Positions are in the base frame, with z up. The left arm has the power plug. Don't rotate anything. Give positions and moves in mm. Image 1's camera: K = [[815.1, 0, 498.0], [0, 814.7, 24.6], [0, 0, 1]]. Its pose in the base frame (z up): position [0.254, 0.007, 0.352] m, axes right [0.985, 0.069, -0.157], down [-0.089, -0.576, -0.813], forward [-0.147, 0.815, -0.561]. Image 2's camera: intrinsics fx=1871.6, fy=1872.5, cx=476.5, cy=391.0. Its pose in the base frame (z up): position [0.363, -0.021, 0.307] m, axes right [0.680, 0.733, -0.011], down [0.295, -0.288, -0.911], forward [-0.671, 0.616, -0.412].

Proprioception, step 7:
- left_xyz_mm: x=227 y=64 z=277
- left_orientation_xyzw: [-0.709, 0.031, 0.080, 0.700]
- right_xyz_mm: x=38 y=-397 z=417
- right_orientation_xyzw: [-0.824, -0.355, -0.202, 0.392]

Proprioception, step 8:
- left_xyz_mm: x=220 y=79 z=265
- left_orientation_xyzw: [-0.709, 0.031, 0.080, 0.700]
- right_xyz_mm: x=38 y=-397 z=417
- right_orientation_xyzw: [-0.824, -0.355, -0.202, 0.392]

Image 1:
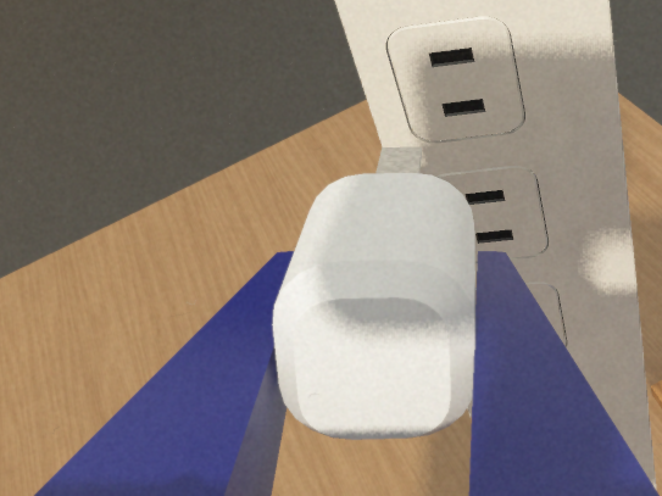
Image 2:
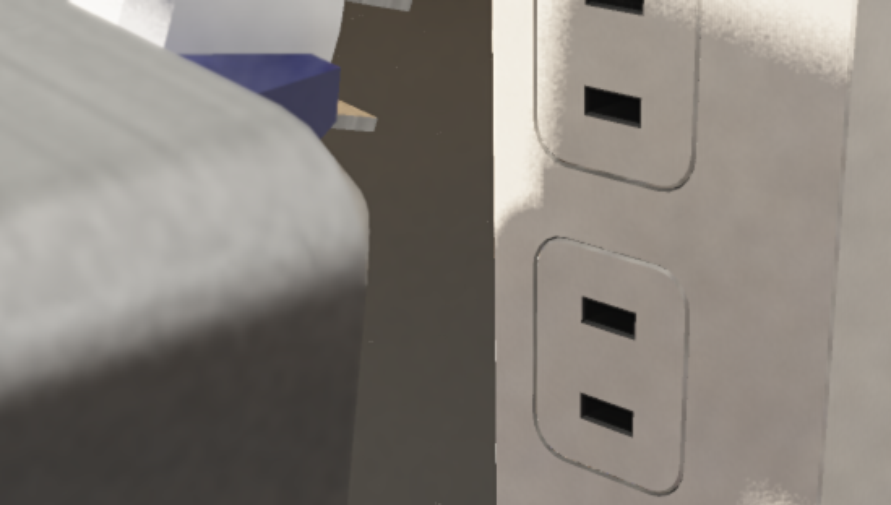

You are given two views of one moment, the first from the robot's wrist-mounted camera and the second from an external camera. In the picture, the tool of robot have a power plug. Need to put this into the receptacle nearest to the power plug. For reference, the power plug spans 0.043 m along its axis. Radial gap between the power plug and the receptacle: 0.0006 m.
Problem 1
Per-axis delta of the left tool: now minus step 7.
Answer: x=-7 y=15 z=-12
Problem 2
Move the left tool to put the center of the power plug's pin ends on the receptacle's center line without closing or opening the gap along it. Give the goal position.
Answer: x=227 y=79 z=261
